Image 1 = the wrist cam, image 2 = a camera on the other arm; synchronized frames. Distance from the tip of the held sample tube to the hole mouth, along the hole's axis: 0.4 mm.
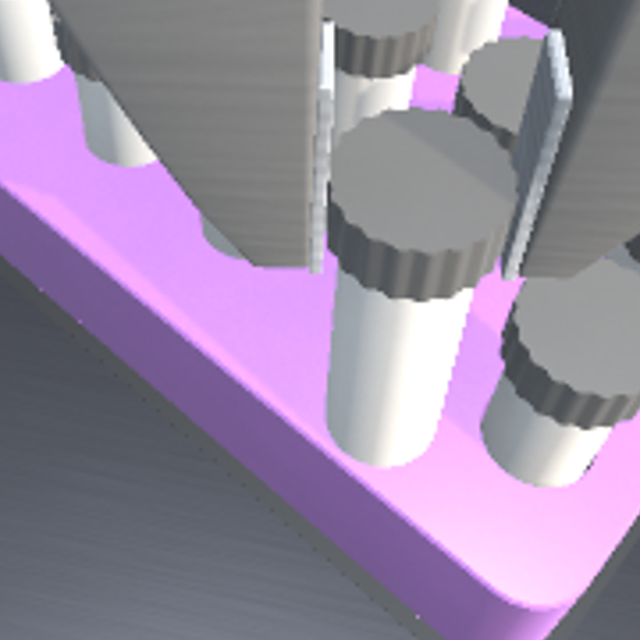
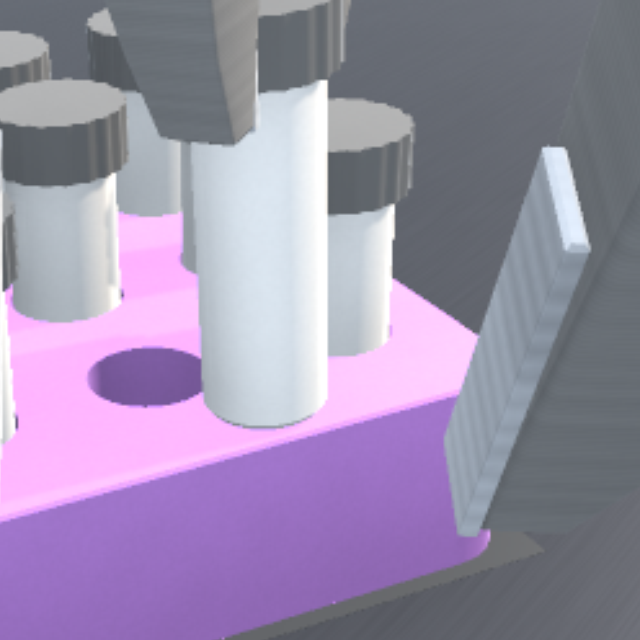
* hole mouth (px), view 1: (385, 318)
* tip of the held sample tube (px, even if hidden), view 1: (379, 418)
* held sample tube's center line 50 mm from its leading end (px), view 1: (420, 188)
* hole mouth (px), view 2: (149, 376)
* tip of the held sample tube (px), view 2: (264, 400)
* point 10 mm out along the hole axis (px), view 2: (146, 307)
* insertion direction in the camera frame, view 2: [0.06, 0.86, 0.50]
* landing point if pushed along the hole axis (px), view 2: (264, 403)
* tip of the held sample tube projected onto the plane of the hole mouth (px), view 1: (379, 419)
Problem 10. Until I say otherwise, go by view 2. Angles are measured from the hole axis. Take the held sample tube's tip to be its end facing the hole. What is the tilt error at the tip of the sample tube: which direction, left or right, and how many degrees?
Right, 2°
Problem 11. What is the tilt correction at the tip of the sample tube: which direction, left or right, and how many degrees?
Left, 2°
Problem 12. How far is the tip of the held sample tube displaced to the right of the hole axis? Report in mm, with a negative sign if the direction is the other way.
14.7
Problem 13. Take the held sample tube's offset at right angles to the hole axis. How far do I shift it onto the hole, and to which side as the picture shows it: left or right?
14.7 mm to the left
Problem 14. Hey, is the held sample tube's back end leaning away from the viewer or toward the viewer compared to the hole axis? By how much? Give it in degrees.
toward, 1 deg
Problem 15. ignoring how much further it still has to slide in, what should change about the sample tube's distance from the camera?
make it farther
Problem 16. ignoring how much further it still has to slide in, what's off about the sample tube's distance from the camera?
it's too close
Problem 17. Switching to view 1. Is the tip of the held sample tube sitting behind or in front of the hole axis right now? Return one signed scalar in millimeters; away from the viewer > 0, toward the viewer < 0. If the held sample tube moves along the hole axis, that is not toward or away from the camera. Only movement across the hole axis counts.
-16.4
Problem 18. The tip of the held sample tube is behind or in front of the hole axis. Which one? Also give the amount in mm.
in front, 16.4 mm
